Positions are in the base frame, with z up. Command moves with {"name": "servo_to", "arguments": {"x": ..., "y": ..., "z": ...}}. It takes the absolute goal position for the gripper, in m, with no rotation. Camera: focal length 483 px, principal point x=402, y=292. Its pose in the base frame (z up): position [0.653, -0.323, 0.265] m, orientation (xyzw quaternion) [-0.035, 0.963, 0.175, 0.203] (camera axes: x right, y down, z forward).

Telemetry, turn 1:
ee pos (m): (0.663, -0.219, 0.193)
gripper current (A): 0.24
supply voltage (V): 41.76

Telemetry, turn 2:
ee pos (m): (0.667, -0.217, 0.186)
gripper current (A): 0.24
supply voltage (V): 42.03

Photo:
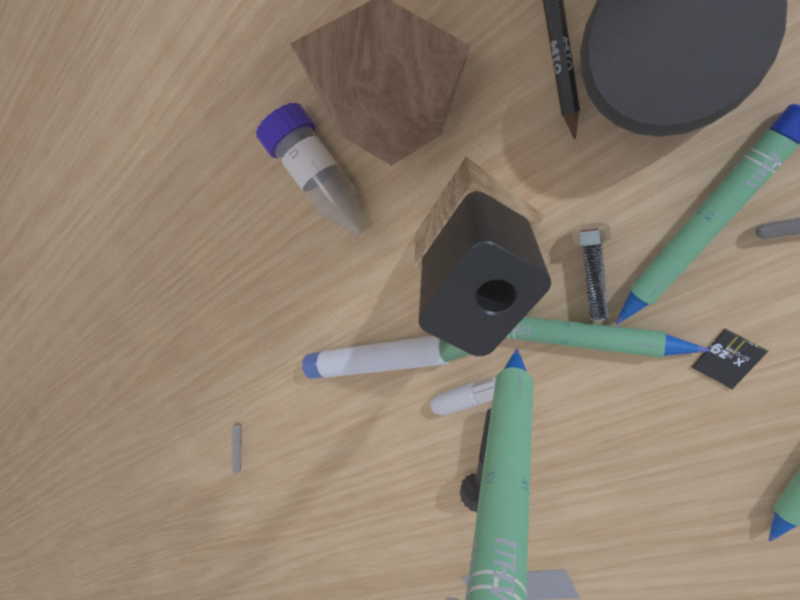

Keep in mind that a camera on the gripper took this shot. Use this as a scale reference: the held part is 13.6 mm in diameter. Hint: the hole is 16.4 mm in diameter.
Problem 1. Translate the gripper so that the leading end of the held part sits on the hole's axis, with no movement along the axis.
{"name": "servo_to", "arguments": {"x": 0.673, "y": -0.228, "z": 0.191}}
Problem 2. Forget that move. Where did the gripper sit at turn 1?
(0.663, -0.219, 0.193)
